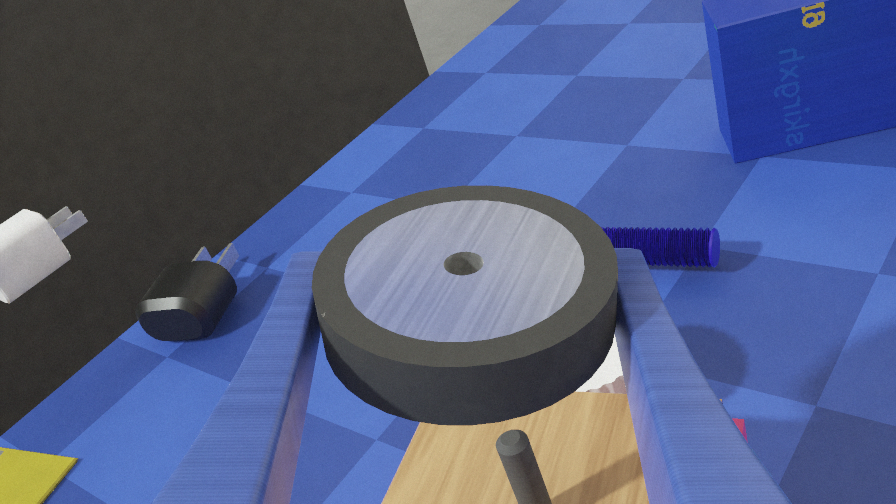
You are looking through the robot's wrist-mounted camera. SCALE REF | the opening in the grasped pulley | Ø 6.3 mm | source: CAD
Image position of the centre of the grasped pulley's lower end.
[468, 322]

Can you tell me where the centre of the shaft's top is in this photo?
[510, 437]

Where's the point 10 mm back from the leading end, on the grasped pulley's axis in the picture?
[464, 272]

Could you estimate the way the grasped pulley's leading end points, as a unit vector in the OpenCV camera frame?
[0.07, 0.82, 0.57]

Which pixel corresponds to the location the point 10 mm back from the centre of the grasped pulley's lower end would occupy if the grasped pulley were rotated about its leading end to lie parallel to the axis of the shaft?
[450, 275]

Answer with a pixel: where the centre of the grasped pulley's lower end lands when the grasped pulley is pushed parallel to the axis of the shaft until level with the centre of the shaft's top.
[509, 431]

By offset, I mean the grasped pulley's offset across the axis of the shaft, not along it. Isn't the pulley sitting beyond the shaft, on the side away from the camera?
Yes

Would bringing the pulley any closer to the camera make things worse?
No

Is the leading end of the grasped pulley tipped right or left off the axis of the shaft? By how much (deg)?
12 degrees left

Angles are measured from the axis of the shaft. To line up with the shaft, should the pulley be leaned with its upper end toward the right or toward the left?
Its upper end should be leaned toward the left.
